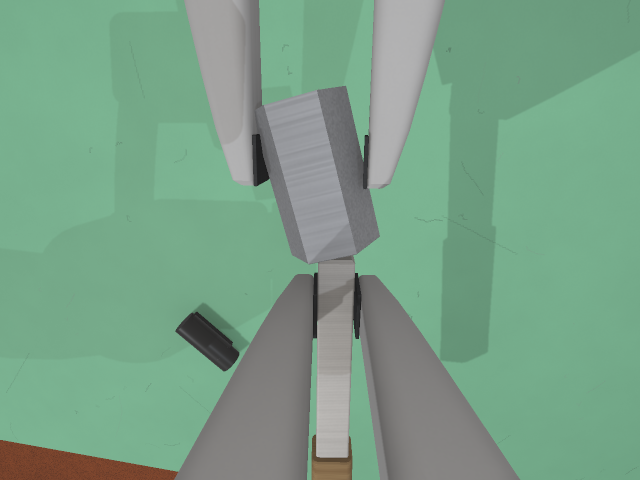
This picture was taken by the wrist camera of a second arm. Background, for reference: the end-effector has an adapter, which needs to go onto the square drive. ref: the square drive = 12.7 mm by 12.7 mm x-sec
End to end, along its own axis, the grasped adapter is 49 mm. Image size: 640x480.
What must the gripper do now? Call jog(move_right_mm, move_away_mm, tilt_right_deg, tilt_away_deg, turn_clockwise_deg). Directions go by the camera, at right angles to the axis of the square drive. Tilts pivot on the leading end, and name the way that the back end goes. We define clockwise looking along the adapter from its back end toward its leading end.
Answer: jog(0.3, 3.8, 15, 0, -5)
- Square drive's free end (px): (336, 255)
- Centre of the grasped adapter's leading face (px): (335, 246)
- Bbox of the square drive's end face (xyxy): [320, 250, 352, 260]
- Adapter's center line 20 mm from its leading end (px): (320, 189)
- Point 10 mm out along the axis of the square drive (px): (336, 227)
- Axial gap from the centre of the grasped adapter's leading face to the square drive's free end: 4 mm
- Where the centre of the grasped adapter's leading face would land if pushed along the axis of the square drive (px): (335, 258)
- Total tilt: 15 degrees
